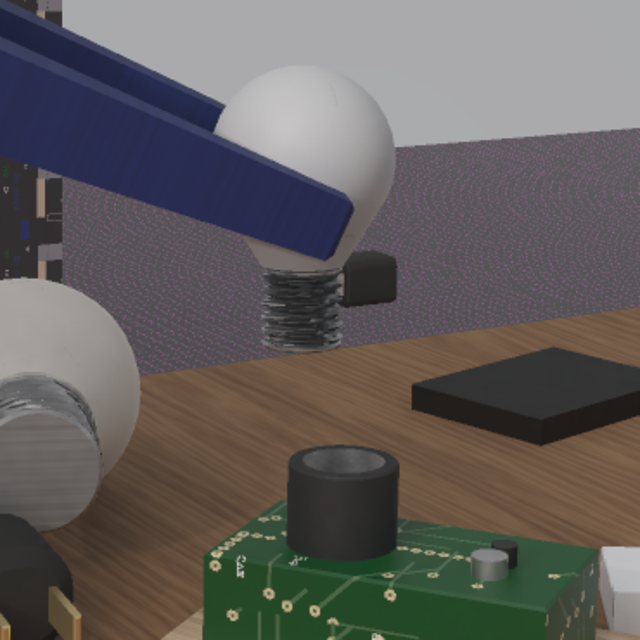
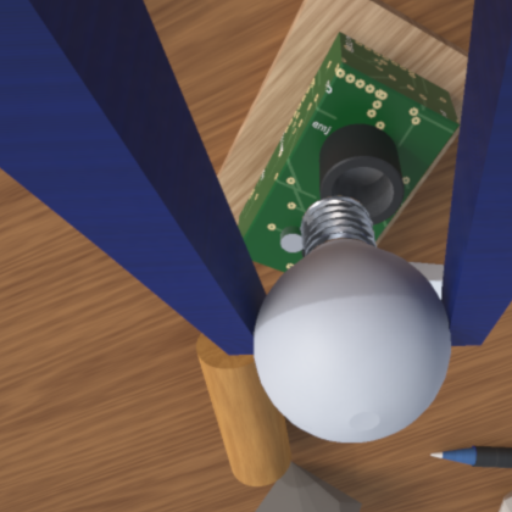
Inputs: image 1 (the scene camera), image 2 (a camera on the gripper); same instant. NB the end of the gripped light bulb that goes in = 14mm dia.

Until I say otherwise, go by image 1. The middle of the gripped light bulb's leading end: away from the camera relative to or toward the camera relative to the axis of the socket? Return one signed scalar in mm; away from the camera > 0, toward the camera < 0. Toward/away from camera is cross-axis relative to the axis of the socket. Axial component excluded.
-7.5

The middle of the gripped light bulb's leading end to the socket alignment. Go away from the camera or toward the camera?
away

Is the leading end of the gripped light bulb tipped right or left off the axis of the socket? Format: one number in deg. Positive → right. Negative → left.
0.9

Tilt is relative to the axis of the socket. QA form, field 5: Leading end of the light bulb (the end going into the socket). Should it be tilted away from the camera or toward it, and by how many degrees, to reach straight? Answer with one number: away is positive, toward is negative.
3.1°

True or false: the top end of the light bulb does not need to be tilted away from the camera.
True
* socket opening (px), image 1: [343, 460]
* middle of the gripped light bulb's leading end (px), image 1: [301, 346]
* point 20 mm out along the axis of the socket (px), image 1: [346, 350]
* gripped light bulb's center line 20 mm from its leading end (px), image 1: [302, 229]
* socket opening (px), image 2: [362, 193]
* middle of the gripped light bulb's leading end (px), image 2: [336, 223]
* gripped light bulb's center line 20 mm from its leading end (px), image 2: [346, 292]
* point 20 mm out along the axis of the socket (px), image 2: [368, 248]
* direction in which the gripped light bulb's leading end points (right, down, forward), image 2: [-0.15, -0.66, 0.74]
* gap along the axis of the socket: 22.5 mm
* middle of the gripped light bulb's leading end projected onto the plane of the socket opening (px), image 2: [333, 162]
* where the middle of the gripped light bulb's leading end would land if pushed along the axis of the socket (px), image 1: [299, 472]

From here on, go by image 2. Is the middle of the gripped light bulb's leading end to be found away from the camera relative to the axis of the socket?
no

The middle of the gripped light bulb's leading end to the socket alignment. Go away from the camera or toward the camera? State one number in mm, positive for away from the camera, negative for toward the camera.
8.9
